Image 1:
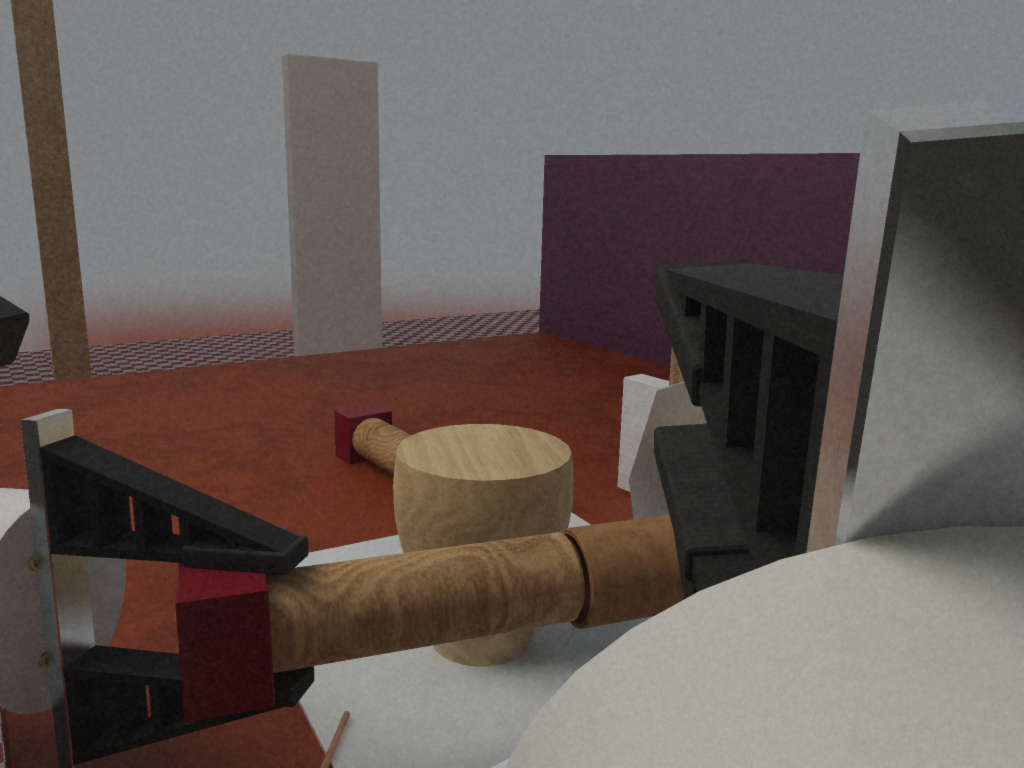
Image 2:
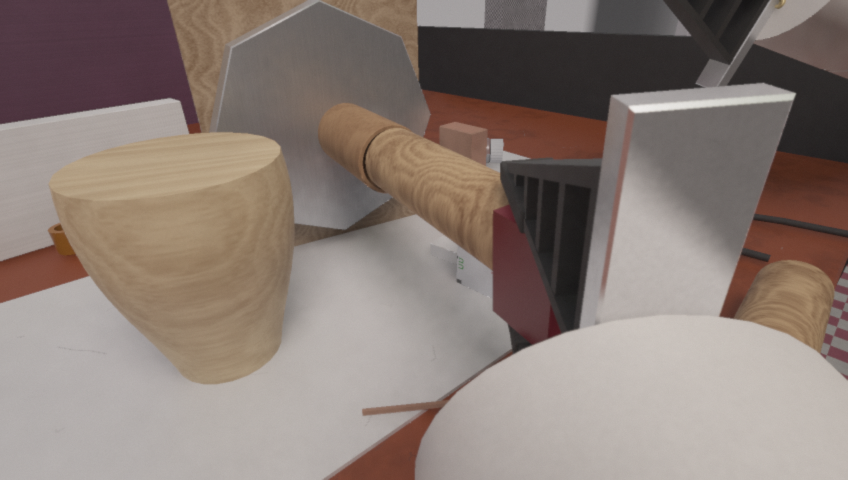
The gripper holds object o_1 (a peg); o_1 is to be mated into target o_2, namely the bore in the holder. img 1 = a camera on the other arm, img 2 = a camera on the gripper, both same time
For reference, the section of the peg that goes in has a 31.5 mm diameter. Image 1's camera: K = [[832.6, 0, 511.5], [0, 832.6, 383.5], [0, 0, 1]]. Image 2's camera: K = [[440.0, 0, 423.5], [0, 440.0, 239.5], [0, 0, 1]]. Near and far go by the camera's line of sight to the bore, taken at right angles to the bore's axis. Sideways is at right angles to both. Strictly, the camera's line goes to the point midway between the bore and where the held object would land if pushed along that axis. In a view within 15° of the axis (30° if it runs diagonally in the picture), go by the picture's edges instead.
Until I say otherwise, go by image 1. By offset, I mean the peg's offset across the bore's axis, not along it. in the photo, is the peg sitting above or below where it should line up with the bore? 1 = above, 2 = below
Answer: 1

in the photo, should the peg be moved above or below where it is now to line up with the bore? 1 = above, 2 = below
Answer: 2

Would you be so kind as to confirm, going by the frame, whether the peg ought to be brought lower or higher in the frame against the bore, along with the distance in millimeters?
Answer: Lower, 1.0 mm
